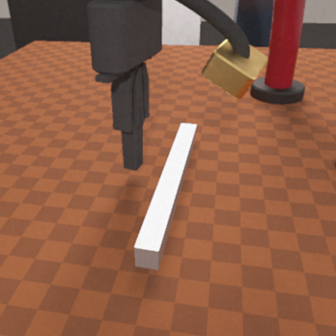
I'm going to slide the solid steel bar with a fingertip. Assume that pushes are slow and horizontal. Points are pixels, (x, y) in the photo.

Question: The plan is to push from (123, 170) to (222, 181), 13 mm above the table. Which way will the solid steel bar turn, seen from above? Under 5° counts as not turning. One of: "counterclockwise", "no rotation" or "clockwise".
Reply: clockwise
